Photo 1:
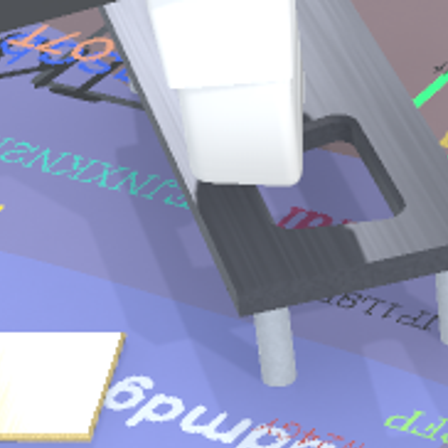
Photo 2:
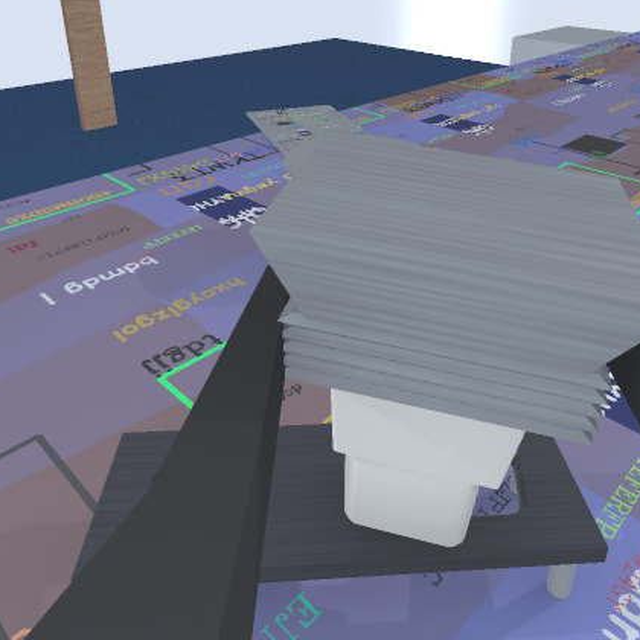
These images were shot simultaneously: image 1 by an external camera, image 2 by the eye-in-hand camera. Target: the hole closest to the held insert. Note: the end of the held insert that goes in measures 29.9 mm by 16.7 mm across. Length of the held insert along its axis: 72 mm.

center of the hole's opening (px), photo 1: [317, 174]
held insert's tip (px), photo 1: [248, 133]
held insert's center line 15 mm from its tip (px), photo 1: [237, 48]
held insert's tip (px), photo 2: [406, 503]
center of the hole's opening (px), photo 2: [457, 479]
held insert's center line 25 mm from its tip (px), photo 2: [423, 414]
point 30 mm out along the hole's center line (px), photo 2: [468, 373]
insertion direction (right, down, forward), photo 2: [-0.01, 0.92, 0.40]
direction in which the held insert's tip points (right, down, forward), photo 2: [-0.10, 0.90, 0.41]
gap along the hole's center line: 1.8 mm
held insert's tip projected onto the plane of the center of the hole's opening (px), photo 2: [405, 509]
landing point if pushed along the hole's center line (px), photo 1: [250, 143]
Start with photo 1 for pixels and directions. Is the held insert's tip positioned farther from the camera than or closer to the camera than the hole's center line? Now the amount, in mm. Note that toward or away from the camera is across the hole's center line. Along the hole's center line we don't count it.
11.4 mm farther
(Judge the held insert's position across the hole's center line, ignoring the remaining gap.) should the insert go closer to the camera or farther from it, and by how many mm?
closer to the camera, 11.4 mm
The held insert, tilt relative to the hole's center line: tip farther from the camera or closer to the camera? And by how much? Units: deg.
5 degrees farther
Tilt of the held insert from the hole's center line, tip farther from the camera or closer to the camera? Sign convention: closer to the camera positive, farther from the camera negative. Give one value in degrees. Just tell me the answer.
-5
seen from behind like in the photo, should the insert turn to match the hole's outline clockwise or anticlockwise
anticlockwise
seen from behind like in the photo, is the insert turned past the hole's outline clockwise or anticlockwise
clockwise
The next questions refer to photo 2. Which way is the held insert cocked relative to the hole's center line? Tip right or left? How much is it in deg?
5 degrees left
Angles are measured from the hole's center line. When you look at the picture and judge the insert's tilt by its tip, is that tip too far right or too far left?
The tip is too far left.
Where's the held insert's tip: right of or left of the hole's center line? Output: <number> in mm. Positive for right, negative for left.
-10.7
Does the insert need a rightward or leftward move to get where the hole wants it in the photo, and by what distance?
Rightward, 10.7 mm
